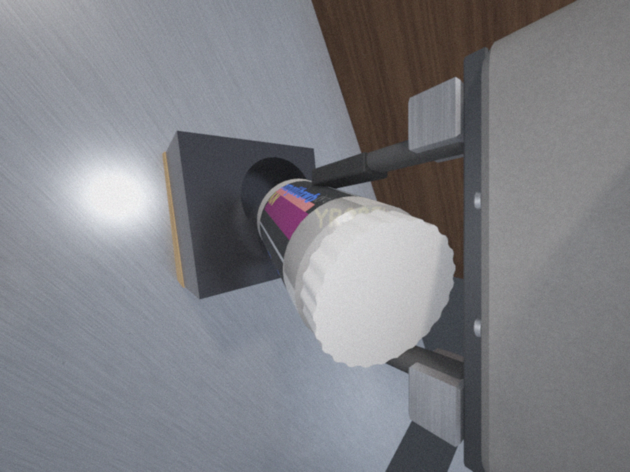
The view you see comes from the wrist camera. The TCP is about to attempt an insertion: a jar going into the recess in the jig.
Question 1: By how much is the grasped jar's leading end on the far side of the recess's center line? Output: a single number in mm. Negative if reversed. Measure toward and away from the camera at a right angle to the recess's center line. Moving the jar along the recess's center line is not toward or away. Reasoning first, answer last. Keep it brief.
Leading end at (297, 219), recess at (280, 198)
Gap along the axis ≈ 15.7 mm
Pushed straight in, it lands at (285, 220)
Its miss has a component of 1.3 px further from the camera
Scale that way ≈ 1.13 px/mm
Offset = 1.3 / 1.13 = 1.2 mm
Final answer: +1.2
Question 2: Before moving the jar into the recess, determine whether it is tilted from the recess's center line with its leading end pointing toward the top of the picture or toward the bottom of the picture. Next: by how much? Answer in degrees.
up, 14°
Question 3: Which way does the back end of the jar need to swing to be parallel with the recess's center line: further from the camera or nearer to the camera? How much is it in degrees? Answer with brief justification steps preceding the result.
Leading end at (297, 219)
50 mm back along its center line: (324, 242)
If it were straight, that would be at (348, 214)
The difference has a component of 22.6 px nearer to the camera
At about 1.36 px/mm, that's 22.6 / 1.36 = 16.6 mm
Its back end leans asin(16.6 / 50) = 19° that way, so its leading end points further from the camera
Final answer: further, 19°
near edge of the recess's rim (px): (241, 203)
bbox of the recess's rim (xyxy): [240, 157, 312, 239]
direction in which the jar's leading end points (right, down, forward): [-0.35, -0.30, 0.89]
